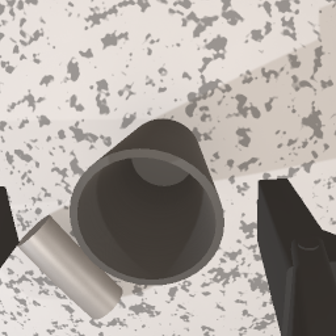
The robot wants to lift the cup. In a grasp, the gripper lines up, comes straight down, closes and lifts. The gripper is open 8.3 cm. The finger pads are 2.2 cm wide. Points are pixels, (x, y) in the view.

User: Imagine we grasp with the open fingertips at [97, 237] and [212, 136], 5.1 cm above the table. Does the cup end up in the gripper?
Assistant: Yes.
